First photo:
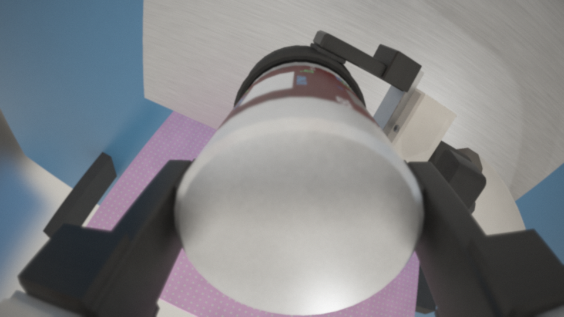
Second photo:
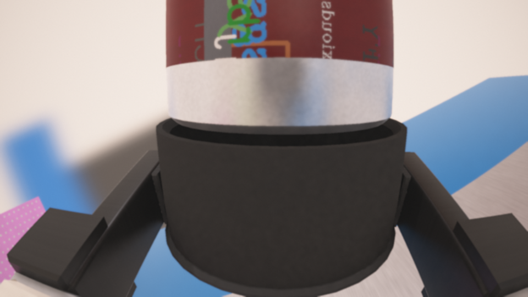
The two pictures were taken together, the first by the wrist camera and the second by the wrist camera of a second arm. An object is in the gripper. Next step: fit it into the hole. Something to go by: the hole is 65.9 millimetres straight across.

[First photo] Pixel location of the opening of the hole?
[299, 120]
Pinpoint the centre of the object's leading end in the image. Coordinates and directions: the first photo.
[299, 122]
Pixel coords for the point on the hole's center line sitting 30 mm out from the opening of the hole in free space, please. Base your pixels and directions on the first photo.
[299, 141]
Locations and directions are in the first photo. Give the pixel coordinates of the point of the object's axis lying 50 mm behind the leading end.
[299, 164]
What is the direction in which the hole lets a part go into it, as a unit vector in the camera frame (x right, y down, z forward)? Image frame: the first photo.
[0.06, -0.43, 0.90]
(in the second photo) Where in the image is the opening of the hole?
[281, 117]
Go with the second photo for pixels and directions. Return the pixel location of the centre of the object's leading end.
[280, 113]
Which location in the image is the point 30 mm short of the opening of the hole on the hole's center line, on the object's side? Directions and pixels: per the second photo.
[281, 18]
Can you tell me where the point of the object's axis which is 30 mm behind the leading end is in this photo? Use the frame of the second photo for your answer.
[279, 14]
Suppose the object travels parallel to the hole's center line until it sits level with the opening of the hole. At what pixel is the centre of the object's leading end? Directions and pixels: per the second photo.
[280, 118]
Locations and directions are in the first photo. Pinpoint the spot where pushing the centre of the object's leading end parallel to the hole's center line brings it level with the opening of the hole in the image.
[299, 121]
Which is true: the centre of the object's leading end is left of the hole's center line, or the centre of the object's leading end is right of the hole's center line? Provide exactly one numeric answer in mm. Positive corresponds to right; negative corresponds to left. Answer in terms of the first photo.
0.1
